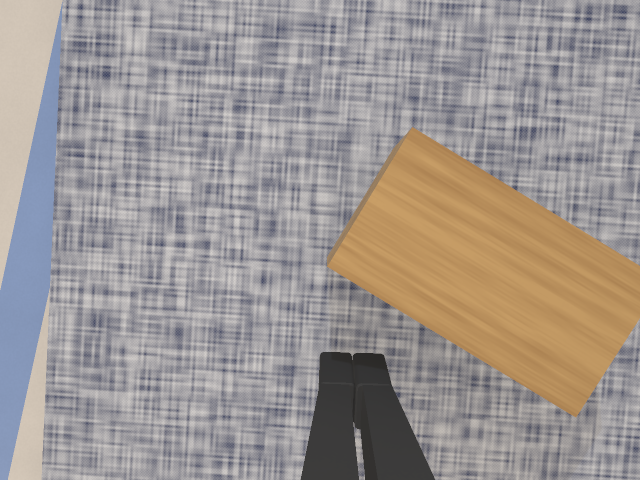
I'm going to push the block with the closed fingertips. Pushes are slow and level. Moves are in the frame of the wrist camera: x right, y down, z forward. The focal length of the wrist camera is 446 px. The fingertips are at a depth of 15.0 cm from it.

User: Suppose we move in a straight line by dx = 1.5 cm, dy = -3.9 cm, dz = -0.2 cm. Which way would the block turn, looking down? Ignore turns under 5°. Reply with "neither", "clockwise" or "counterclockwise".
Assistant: clockwise
